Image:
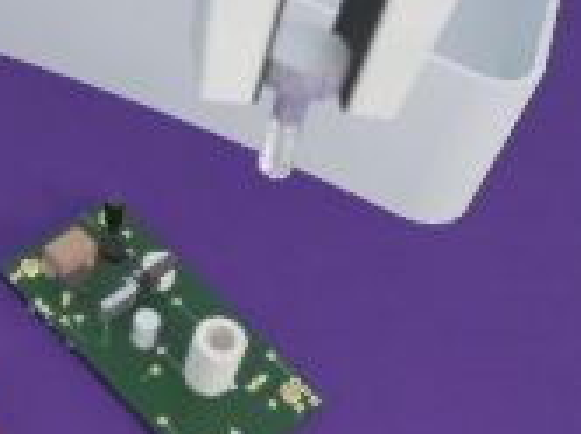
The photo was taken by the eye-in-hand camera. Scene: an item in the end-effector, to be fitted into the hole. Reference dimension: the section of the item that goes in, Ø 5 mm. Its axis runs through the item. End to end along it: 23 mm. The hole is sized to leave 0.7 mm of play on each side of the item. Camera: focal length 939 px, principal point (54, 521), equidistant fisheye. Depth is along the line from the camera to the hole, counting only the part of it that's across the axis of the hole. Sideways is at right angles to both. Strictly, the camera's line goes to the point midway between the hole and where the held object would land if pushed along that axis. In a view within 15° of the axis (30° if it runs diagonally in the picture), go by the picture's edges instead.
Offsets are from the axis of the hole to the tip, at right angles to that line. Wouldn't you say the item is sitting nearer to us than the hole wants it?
Yes
